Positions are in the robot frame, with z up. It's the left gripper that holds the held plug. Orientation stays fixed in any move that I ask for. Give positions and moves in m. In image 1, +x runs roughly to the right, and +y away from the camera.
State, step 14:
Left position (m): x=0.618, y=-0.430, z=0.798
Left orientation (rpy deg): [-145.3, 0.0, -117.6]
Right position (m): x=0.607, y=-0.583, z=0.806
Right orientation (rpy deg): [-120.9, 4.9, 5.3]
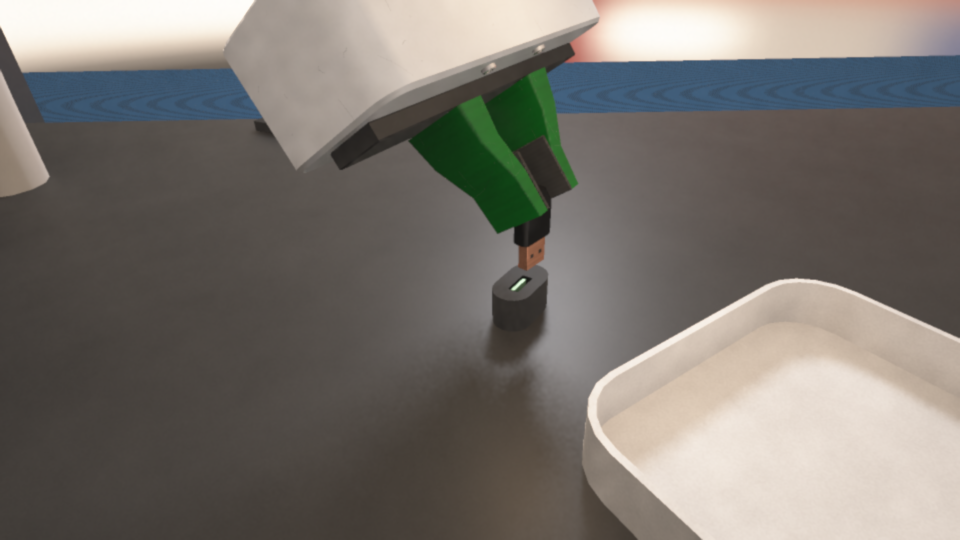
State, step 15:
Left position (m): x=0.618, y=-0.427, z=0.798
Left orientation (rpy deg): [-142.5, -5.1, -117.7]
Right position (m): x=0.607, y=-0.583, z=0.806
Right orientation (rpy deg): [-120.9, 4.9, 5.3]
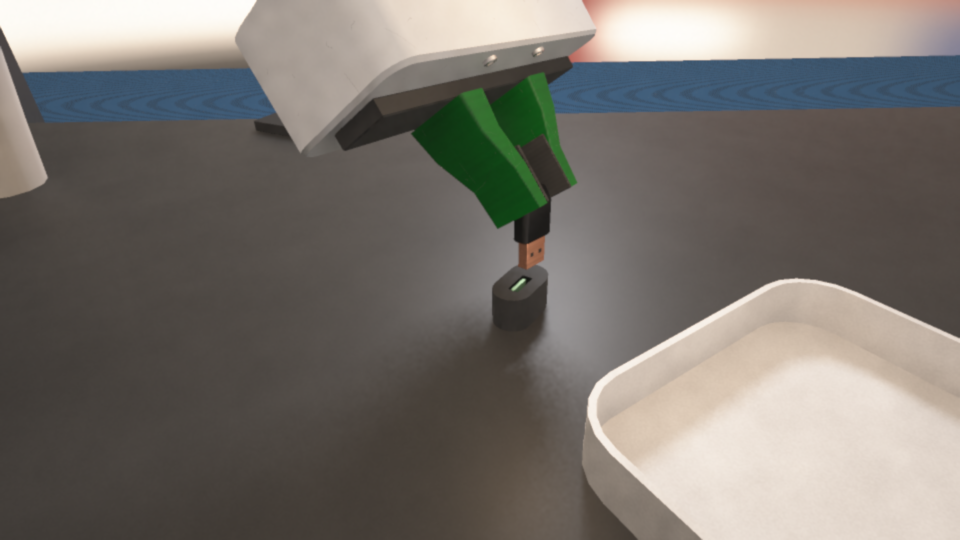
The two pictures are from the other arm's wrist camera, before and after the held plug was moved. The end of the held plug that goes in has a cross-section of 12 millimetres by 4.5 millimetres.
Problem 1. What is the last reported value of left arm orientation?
[-142.5, -5.1, -117.7]
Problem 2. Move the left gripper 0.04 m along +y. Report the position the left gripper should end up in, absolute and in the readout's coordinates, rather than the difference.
x=0.618, y=-0.387, z=0.798
